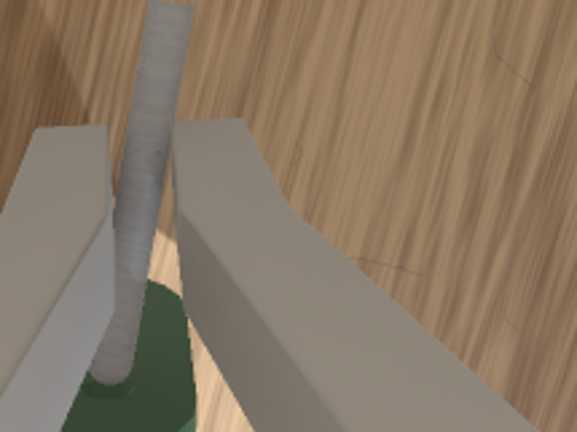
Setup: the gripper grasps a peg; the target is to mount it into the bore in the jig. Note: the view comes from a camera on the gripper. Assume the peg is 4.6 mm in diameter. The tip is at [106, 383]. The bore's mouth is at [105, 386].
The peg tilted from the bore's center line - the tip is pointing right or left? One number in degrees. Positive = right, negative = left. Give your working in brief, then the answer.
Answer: Tip at [106, 383]
30 mm back along its center line: [156, 93]
If it were straight, that would be at [110, 97]
The difference has a component of 46.3 px right
At about 10.13 px/mm, that's 46.3 / 10.13 = 4.6 mm
Its tail end leans asin(4.6 / 30) = 9° that way, so its tip points left
Answer: -9
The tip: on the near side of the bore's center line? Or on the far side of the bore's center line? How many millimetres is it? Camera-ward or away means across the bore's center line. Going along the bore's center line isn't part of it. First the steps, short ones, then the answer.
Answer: Tip at [106, 383], bore at [105, 386]
Gap along the axis ≈ 0.3 mm
Pushed straight in, it lands at [106, 385]
Its miss has a component of 0.4 px to the far side
Scale that way ≈ 4.25 px/mm
Offset = 0.4 / 4.25 = 0.1 mm
Answer: 0.1 mm to the far side
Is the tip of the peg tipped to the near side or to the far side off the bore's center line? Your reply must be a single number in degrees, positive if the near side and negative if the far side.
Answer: 10
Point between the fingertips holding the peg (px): [141, 170]
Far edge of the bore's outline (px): [105, 375]
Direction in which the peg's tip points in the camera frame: [-0.17, 0.98, 0.06]
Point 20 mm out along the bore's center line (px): [108, 198]
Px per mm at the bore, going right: 9.8
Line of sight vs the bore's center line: 65°
